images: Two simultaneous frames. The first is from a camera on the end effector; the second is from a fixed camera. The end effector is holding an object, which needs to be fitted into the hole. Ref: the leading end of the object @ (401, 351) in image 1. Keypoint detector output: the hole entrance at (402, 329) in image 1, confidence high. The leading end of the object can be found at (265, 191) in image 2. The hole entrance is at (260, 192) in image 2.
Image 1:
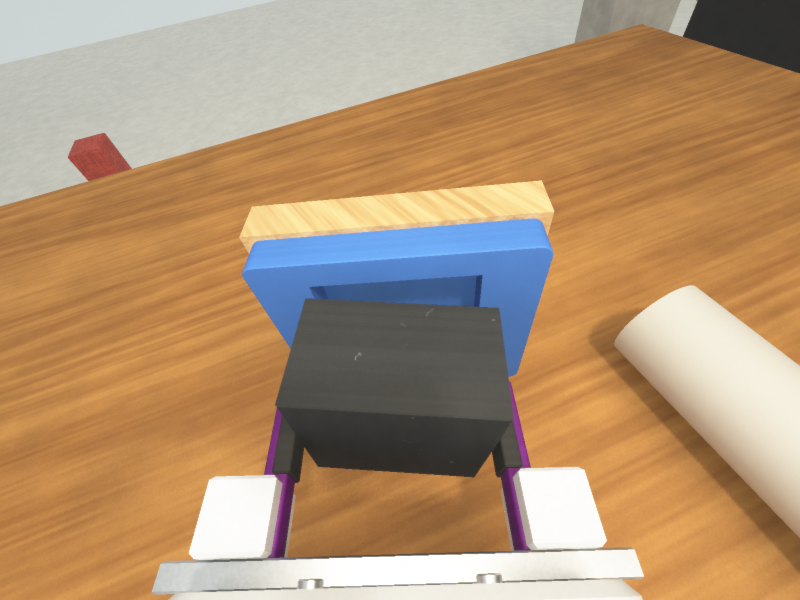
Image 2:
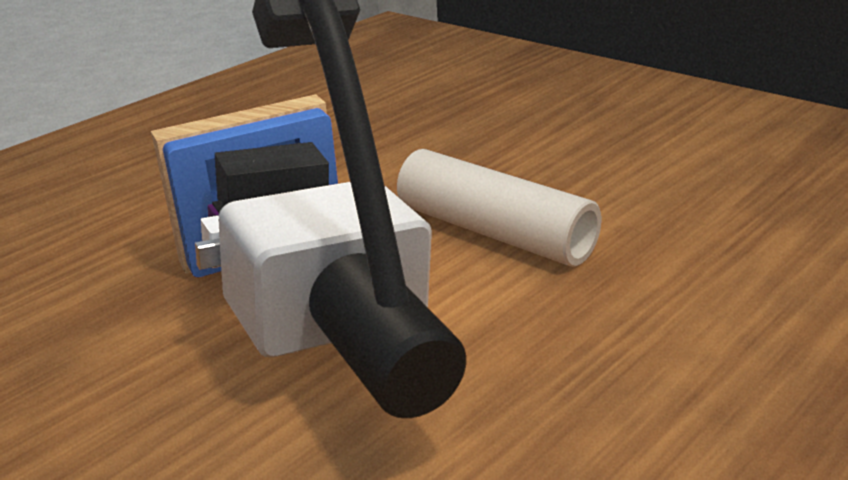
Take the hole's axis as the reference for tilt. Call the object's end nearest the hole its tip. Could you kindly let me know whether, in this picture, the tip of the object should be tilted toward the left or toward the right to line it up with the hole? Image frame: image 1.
The tip should be tilted toward the left.

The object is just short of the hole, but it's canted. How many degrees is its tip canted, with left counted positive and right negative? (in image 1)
-3°

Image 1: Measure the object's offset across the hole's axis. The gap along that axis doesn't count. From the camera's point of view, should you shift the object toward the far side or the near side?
The far side

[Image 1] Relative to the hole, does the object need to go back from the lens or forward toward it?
Back from the lens, 6.1 mm.

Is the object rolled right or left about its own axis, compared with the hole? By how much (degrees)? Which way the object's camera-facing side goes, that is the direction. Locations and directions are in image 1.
6° right

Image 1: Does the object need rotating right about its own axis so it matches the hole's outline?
no

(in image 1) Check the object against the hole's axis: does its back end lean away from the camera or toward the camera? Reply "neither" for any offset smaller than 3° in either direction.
neither

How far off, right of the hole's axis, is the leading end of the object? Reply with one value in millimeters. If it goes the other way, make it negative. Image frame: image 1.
-0.6
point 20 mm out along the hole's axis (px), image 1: (402, 377)
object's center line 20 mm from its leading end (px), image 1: (397, 407)
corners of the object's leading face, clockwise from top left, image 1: (305, 297), (499, 306), (469, 390), (333, 382)
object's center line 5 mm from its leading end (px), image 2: (267, 195)
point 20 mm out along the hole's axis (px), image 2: (270, 206)
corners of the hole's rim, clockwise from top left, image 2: (205, 160), (299, 137), (310, 222), (221, 246)
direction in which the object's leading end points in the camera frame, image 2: [-0.38, -0.44, 0.81]
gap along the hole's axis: 13.1 mm
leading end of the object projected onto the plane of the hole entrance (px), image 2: (258, 183)
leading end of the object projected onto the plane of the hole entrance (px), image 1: (401, 320)
